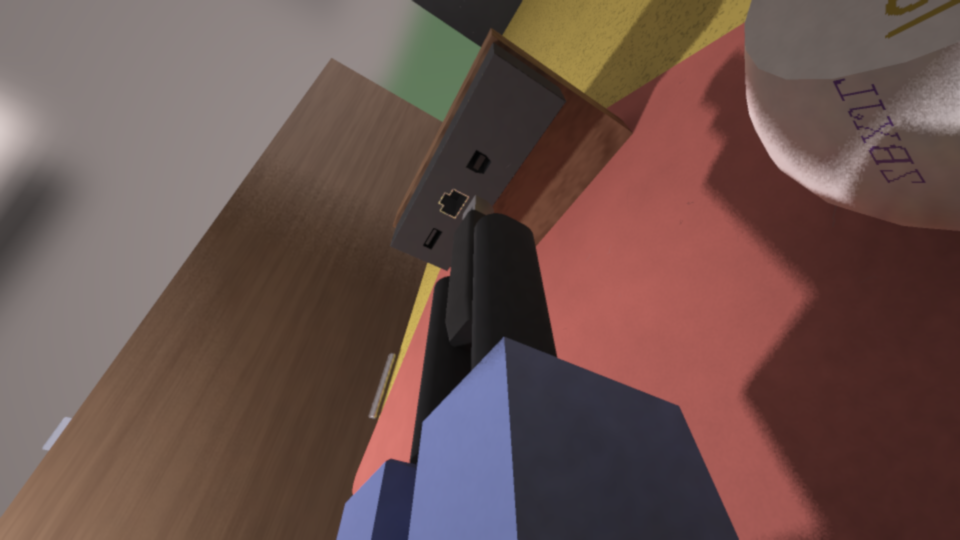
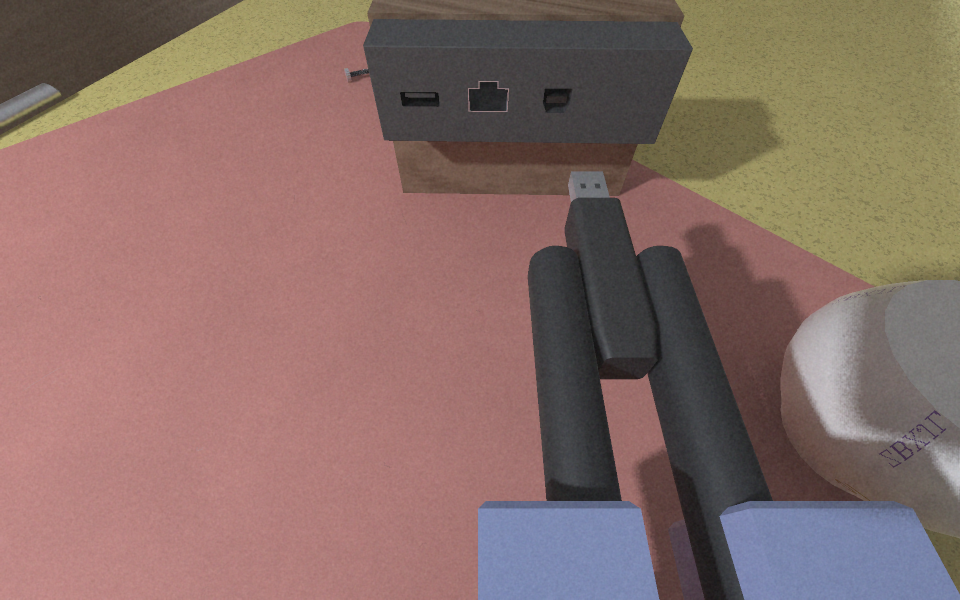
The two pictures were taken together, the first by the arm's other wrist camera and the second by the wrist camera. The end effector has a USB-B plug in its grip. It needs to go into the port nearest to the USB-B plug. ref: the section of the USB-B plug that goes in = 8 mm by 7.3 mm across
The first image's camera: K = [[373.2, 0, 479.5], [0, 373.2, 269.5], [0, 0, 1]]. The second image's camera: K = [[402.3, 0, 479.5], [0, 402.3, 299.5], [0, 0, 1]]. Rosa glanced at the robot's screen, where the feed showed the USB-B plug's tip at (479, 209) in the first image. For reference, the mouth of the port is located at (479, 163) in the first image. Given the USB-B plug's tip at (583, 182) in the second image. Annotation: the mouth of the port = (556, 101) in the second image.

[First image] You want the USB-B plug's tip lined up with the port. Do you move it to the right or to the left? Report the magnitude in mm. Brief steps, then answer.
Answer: Tip at (479, 209), port at (479, 163)
Gap along the axis ≈ 41.3 mm
Pushed straight in, it lands at (480, 155)
Its miss has a component of 0.9 px to the right
Scale that way ≈ 2.48 px/mm
Offset = 0.9 / 2.48 = 0.4 mm
So: left, 0.4 mm

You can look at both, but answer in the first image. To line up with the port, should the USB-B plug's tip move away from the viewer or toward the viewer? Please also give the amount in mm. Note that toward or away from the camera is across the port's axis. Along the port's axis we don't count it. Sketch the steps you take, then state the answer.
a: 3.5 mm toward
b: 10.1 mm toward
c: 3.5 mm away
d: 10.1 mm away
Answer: The first image: tip at (479, 209), port at (479, 163)
The second image: tip at (583, 182), port at (556, 101)
Let g be the gap along the axis, d the offset away from the first image's camera, and s the offset to the right in the first image
s ≈ 0.4 mm
In the first image it looks 14.0 mm out along the axis: 0.42 g + 0.91 d = 14.0
In the second image it looks 3.5 mm across the axis (right is positive): -0.98 d + 0.2 s = 3.5
Solving: g = 40.9 mm, d = -3.5 mm
So: c
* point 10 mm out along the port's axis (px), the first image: (479, 174)
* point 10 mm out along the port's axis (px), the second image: (559, 118)
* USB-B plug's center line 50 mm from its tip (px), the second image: (622, 356)
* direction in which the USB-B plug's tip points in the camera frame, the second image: [0.00, -0.82, 0.57]
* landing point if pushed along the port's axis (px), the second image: (567, 96)

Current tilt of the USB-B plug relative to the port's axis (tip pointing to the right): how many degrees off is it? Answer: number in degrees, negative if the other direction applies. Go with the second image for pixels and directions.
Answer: -1
